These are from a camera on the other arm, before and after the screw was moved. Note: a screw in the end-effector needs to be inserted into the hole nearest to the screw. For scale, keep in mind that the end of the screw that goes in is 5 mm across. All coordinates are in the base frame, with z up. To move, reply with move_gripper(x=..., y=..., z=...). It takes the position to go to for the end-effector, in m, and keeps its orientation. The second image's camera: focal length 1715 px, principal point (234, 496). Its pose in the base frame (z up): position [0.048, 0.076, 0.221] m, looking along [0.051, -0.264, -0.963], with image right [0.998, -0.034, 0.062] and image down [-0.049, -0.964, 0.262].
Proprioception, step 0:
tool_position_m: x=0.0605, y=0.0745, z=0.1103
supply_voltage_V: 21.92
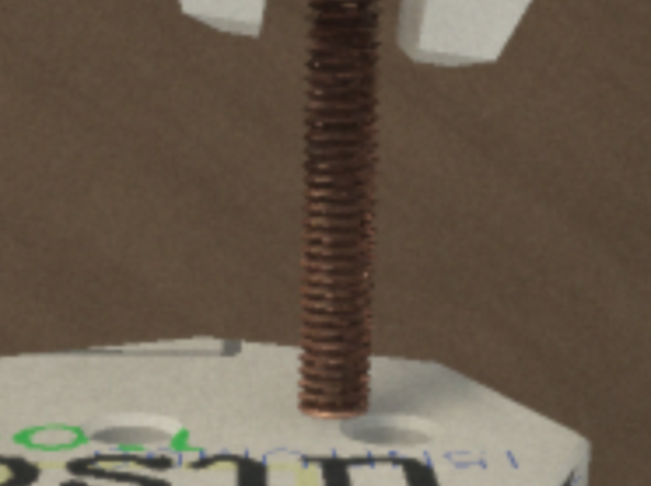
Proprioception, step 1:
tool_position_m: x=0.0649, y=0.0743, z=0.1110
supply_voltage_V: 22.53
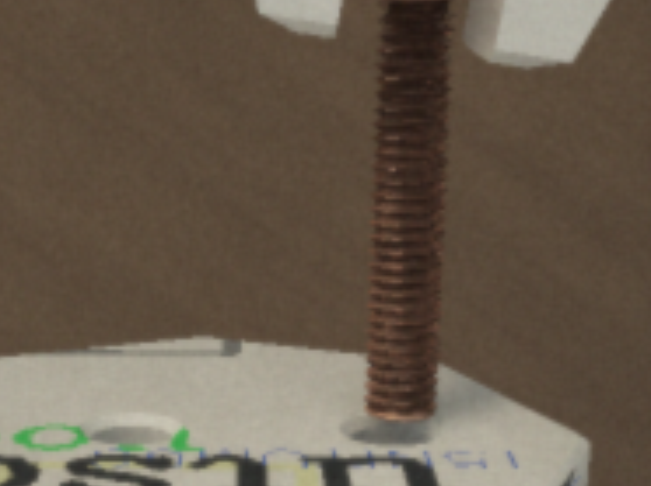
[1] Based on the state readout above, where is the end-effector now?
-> x=0.0649, y=0.0743, z=0.1110
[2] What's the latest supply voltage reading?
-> 22.53 V
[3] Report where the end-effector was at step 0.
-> x=0.0605, y=0.0745, z=0.1103
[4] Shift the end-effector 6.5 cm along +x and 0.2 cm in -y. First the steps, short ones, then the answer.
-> Now at x=0.0649, y=0.0743, z=0.1110
Move by x=0.0650, y=-0.0020, z=0.0000
x: 0.0649 + 0.0650 = 0.1299
y: 0.0743 - 0.0020 = 0.0723
z: 0.1110 + 0.0000 = 0.1110
=> move_gripper(x=0.1299, y=0.0723, z=0.1110)
